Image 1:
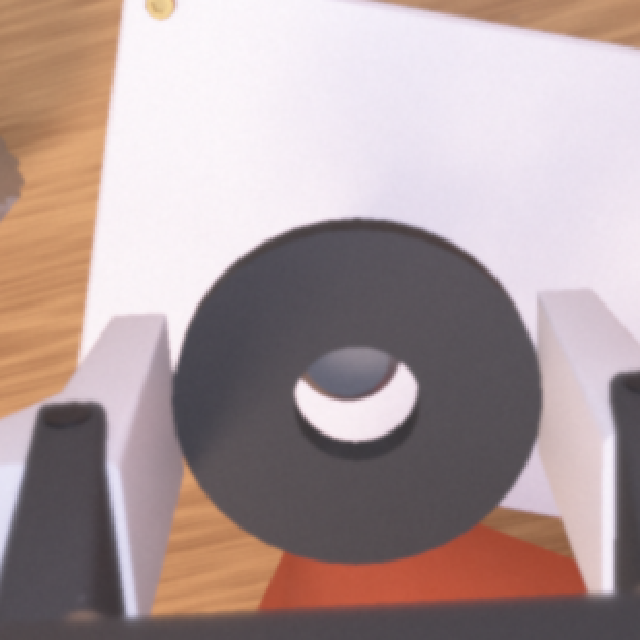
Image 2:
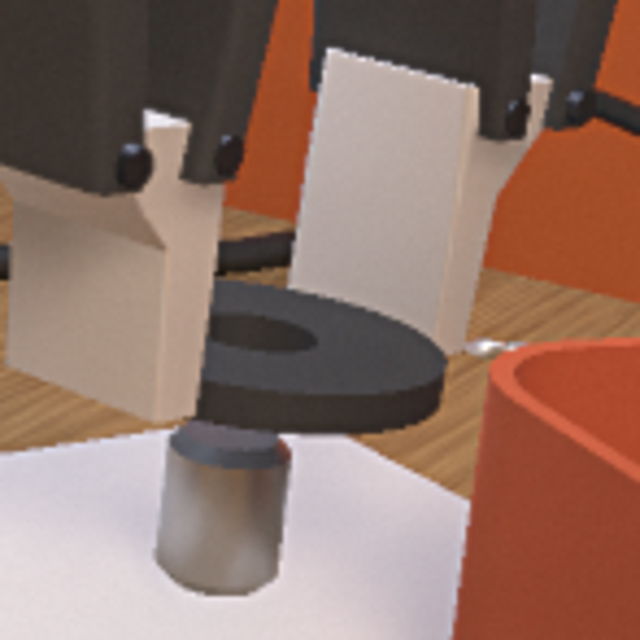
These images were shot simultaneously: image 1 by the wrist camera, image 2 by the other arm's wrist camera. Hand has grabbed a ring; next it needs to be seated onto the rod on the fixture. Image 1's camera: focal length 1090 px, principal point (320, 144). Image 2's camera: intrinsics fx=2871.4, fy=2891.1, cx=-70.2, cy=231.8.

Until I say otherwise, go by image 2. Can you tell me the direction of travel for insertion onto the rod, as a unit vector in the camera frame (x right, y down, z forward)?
[-0.08, 0.96, 0.28]
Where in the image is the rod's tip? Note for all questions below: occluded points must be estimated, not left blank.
(231, 433)
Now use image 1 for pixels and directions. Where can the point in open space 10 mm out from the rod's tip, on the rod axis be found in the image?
(344, 394)
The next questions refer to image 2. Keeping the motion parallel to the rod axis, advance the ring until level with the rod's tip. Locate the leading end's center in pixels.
(240, 431)
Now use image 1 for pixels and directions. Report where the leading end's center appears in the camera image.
(356, 386)
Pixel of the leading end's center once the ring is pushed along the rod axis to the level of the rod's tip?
(356, 359)
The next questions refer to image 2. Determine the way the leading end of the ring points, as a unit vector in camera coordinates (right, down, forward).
[-0.11, 0.96, 0.25]
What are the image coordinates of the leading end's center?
(247, 371)
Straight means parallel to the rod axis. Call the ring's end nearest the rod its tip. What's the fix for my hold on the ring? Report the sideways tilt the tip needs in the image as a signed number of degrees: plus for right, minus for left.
2°
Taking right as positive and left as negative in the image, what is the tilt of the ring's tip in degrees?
-2°
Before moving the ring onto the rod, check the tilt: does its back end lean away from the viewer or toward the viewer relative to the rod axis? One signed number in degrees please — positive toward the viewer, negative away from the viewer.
-2
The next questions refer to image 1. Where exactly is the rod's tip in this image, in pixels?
(346, 358)
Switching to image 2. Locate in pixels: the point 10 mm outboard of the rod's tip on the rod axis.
(240, 352)
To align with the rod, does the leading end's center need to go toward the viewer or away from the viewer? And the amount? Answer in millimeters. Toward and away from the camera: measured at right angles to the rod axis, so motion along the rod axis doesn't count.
Toward, 1.0 mm
